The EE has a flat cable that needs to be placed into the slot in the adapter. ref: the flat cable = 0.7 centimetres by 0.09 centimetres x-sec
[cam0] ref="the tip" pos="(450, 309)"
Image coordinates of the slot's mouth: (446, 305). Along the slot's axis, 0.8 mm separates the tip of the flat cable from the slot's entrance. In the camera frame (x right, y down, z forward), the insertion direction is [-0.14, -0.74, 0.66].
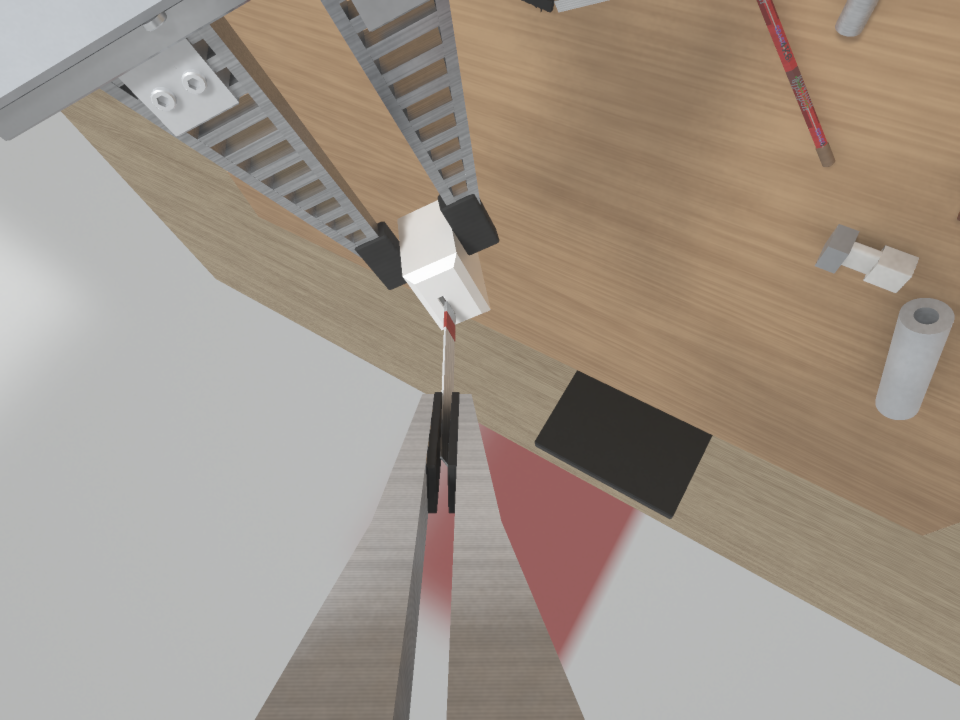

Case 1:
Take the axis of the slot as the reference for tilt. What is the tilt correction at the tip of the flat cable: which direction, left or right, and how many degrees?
Left, 8°
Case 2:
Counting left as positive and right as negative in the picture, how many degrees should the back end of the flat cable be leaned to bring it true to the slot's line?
-8°
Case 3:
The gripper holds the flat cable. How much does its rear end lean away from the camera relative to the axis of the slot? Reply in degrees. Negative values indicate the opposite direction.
+3
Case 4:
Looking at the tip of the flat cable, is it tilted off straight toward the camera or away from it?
Toward
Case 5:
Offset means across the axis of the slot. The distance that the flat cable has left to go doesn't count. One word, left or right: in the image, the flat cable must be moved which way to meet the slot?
left
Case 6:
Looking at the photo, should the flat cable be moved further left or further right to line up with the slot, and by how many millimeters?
Further left, 1.0 mm
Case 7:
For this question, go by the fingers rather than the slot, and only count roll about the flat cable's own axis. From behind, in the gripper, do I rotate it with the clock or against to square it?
with
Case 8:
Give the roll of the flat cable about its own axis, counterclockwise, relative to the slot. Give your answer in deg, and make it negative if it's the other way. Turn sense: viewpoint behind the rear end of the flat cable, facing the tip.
-4
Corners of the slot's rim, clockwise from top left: (438, 298), (443, 296), (454, 313), (449, 314)
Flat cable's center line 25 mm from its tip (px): (448, 376)
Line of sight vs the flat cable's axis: 47 deg
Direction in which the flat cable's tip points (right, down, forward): [-0.01, -0.78, 0.62]
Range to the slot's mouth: 18.1 cm
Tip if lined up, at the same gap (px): (446, 307)
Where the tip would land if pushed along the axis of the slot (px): (449, 307)
